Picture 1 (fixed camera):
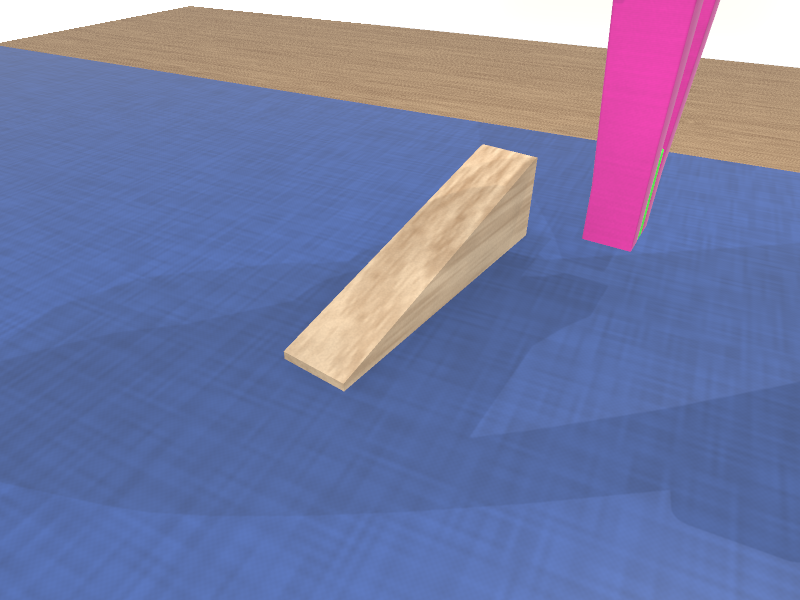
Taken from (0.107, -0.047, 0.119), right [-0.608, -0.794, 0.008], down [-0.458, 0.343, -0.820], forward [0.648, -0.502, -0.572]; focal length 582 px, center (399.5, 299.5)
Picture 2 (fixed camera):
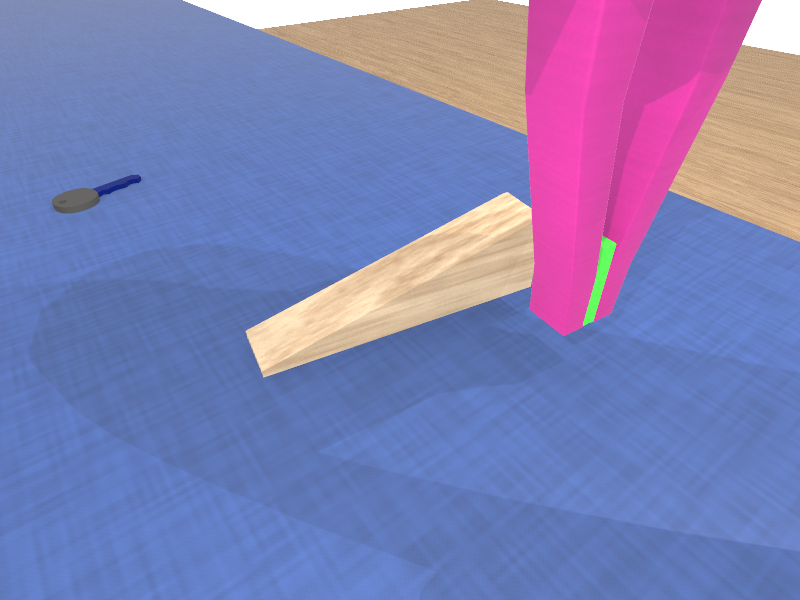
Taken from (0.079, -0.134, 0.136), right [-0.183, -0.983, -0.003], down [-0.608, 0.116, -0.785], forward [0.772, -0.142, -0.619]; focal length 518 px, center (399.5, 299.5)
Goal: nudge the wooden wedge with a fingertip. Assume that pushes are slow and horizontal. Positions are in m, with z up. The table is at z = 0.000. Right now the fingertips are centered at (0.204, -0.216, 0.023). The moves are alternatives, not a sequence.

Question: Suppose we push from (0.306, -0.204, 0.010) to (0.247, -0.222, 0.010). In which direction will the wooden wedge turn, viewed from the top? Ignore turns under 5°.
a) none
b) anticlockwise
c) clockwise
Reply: c

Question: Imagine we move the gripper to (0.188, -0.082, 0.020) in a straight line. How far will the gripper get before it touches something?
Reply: All the way

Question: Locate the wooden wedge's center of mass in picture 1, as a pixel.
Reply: (450, 241)

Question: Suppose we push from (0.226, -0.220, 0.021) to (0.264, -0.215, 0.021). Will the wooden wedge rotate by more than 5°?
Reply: Yes.

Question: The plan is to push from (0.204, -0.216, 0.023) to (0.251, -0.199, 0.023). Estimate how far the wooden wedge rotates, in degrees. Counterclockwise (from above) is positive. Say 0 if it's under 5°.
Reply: 15

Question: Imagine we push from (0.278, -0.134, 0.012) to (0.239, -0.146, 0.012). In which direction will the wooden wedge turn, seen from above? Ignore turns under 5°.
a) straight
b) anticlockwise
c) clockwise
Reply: b

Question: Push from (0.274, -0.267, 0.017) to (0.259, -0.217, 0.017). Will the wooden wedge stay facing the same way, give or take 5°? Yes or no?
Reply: Yes

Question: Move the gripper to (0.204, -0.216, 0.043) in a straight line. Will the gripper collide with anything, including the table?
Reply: No.

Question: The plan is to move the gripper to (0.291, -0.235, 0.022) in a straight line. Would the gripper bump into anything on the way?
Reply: Yes

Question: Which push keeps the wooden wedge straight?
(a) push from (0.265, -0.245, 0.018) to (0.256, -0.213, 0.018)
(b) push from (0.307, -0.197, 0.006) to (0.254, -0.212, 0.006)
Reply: (a)

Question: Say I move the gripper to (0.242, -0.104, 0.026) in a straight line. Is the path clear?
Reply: Yes

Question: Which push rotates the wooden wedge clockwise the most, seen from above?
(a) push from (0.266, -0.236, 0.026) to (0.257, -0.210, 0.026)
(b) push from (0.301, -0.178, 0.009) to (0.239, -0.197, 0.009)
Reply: (b)

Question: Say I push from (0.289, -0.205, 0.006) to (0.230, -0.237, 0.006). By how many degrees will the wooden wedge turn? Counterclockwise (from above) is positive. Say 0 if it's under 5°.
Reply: -42
